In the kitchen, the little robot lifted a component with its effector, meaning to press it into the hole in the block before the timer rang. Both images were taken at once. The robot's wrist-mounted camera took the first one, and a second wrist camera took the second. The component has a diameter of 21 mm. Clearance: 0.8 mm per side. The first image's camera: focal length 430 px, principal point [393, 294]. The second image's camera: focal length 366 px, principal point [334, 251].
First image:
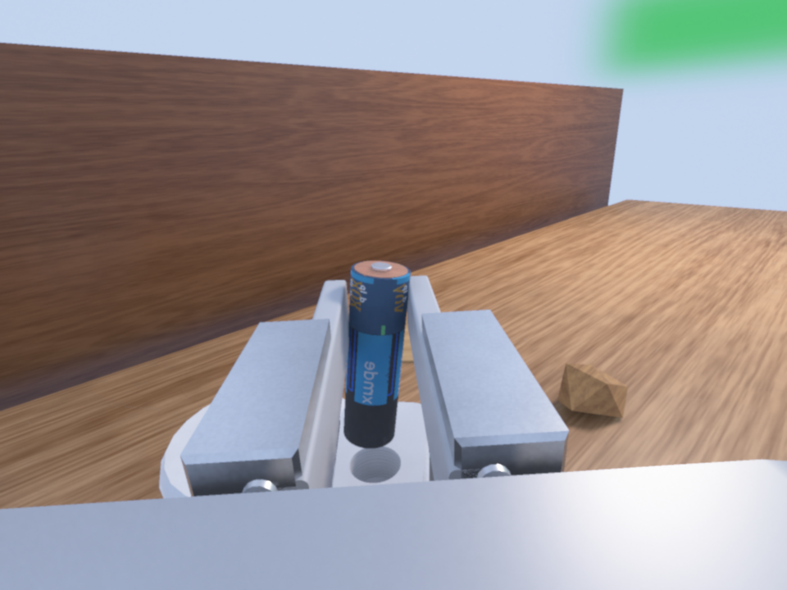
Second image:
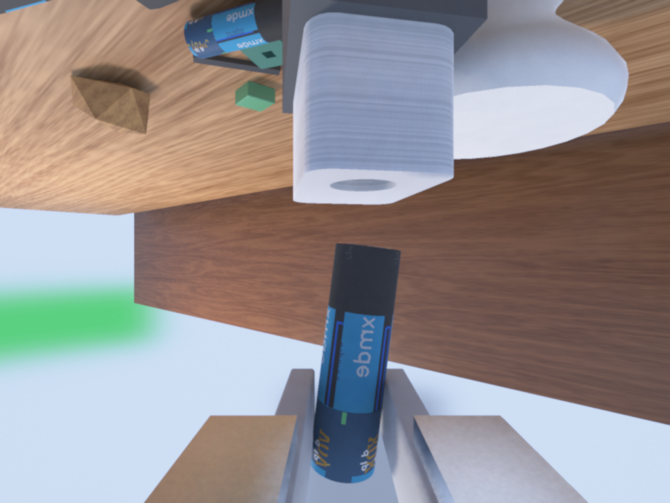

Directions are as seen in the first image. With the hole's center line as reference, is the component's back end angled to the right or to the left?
Right

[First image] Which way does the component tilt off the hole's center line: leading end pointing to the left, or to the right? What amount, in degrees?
7.0 degrees left

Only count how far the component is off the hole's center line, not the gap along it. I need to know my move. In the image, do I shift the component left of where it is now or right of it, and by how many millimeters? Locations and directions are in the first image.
Right of it, 1.5 mm

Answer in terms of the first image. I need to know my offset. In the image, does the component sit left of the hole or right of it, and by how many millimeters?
Left of it, 1.5 mm

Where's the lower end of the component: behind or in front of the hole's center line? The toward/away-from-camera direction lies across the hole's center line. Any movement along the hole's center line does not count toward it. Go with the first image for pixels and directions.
In front
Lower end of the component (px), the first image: [369, 431]
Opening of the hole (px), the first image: [375, 463]
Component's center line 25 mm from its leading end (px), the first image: [373, 379]
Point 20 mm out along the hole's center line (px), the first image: [372, 425]
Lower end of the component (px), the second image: [368, 246]
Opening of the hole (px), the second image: [363, 185]
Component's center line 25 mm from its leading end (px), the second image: [358, 323]
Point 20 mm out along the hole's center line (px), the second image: [363, 245]
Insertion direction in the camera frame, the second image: [0.00, -1.00, 0.00]
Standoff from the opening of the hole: 20.2 mm
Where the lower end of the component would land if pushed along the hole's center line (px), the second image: [368, 183]
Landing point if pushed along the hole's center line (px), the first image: [372, 470]

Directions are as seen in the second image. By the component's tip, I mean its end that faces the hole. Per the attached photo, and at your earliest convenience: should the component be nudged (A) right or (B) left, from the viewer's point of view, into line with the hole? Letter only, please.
B

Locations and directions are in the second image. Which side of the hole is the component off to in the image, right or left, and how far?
Right, 1.7 mm

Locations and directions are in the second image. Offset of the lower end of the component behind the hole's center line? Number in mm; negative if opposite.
-4.1

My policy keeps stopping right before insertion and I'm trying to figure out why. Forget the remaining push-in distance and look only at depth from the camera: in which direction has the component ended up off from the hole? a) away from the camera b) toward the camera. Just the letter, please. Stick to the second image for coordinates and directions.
b
